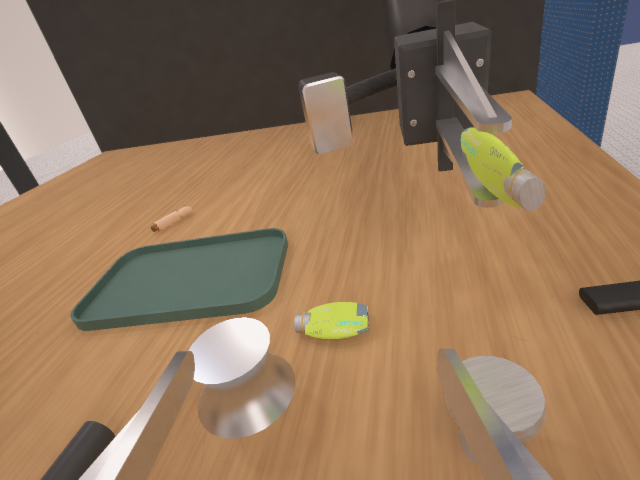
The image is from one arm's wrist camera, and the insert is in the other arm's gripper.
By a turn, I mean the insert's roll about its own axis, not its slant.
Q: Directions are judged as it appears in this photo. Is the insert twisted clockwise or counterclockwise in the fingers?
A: Counterclockwise
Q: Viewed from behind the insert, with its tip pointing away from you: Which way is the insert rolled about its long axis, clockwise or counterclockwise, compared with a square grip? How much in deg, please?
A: Clockwise, 17.4 degrees
